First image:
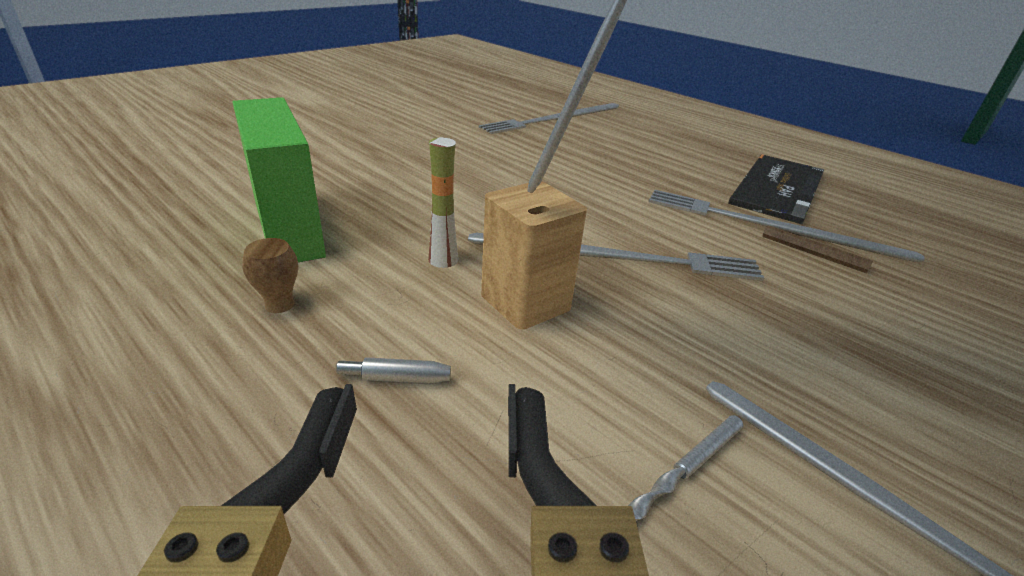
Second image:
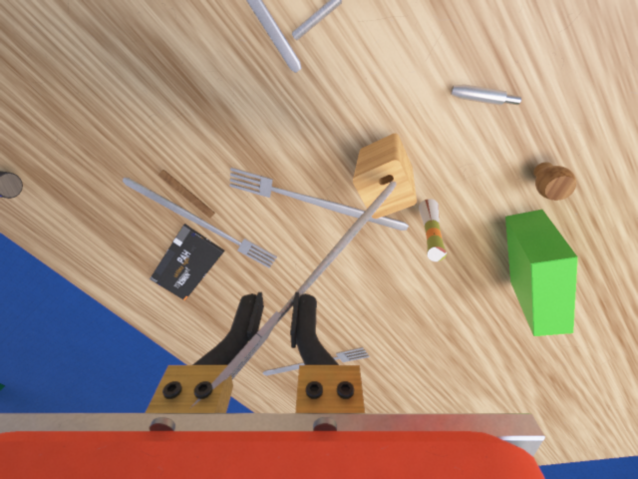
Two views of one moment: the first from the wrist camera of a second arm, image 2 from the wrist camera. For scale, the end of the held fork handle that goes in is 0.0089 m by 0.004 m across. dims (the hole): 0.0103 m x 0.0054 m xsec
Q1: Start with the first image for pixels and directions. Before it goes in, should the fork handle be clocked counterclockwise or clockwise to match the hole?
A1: clockwise
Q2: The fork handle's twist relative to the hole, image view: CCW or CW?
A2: CCW
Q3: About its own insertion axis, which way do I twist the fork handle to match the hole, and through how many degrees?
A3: Clockwise, through 36 degrees.
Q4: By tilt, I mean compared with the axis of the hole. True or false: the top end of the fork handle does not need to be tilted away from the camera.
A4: True
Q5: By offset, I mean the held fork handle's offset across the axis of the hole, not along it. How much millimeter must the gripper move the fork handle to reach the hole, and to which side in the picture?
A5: 4.1 mm to the right
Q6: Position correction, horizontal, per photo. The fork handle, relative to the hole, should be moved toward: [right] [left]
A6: Right
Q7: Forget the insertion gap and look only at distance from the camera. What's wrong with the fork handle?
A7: Too close to the camera.
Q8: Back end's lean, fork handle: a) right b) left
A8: a
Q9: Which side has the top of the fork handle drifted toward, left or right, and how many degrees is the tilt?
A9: Right, 19°
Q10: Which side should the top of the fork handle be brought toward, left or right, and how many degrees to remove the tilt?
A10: Left, 19°
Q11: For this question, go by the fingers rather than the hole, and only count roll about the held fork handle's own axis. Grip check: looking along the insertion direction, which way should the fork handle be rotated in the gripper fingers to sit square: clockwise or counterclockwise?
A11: Counterclockwise
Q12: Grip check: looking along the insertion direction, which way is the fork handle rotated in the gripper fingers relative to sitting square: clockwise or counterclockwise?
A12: Clockwise
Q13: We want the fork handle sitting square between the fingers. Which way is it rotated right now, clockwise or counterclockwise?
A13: Right now it's rotated clockwise, by 24°.
